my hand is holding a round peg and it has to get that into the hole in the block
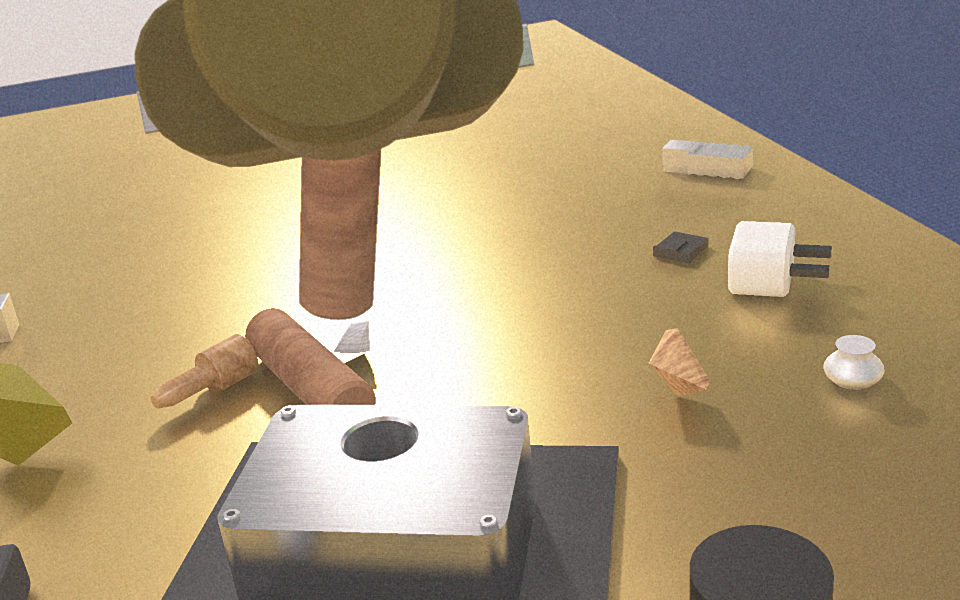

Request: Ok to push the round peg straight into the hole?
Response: No. Tilt the round peg's top 11 deg left, pivoting on its bottom. Move the round peg 7.0 mm right. Then push it straight in.
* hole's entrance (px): (379, 438)
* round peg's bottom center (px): (335, 306)
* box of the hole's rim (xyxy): [343, 417, 415, 459]
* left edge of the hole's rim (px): (343, 444)
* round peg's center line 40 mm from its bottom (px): (340, 192)
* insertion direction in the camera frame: [0.10, 0.88, 0.46]
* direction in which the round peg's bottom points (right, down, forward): [-0.09, 0.91, 0.41]
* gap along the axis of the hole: 54.5 mm
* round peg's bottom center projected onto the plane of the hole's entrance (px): (359, 441)
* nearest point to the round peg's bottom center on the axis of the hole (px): (356, 303)
